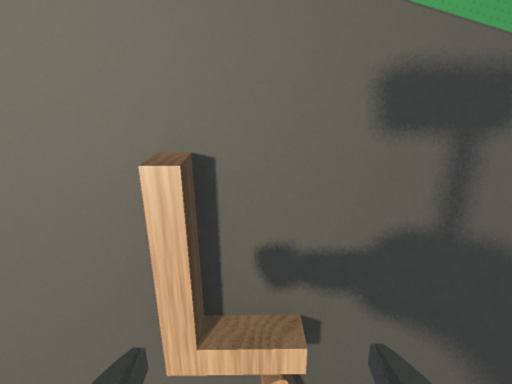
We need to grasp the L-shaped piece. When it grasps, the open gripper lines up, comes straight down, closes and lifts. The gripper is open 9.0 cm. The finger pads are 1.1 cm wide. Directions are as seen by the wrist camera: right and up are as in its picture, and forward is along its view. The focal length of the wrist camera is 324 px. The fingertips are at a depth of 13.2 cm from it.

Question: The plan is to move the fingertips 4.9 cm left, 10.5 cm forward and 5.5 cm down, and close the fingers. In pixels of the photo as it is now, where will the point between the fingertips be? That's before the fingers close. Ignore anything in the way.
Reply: [189, 358]

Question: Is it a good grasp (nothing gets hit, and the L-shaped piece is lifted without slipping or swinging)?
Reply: No
